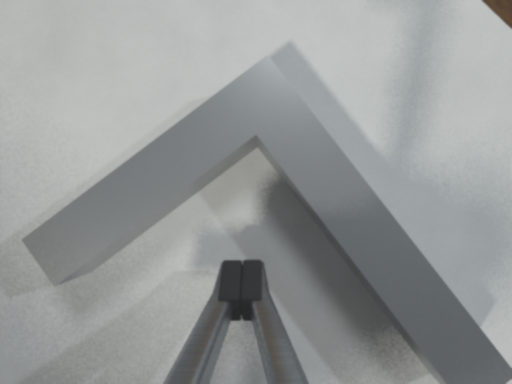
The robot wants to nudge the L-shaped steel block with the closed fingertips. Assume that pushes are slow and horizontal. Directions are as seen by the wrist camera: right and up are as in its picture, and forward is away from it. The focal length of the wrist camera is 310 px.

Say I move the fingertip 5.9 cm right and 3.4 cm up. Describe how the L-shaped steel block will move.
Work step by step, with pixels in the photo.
The push goes from (243, 270) to (376, 193).
In the photo, it goes mostly right.
The center of mass is at (273, 210).
The push's line passes below the center of mass.
Pushing right, below the center of mass, turns it counterclockwise.
Answer: It slides, and turns counterclockwise by about 10° (seen from above).

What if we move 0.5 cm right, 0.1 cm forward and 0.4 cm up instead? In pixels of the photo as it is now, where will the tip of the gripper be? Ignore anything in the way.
(253, 261)

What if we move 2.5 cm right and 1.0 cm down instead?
(298, 293)
